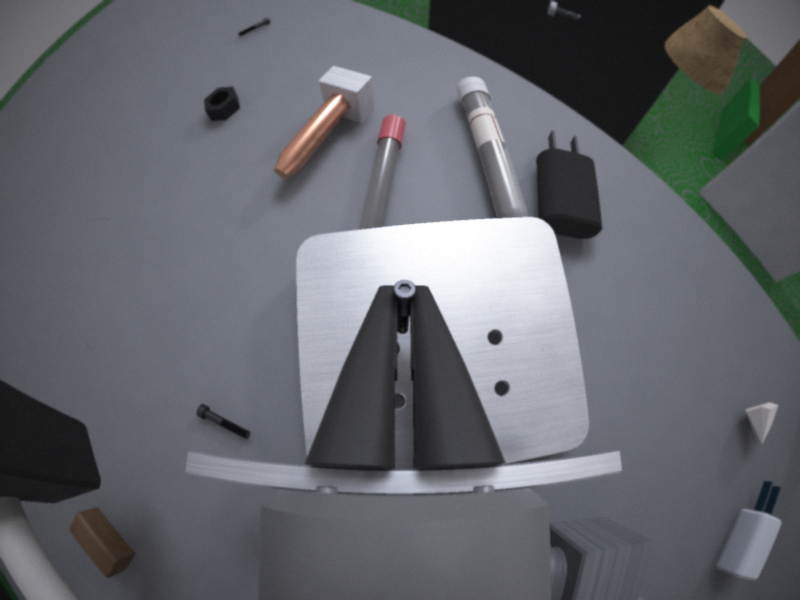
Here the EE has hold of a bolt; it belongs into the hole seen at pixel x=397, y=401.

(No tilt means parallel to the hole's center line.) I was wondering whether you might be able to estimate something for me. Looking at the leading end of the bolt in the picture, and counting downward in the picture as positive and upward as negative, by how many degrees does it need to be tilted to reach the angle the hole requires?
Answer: -15°

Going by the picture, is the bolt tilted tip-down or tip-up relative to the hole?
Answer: tip-down

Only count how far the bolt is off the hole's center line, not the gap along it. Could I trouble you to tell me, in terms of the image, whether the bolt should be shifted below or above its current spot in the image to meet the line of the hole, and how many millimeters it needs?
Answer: Below, 23.4 mm

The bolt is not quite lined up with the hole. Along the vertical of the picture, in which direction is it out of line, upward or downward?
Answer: Upward

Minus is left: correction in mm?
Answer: -1.7 mm
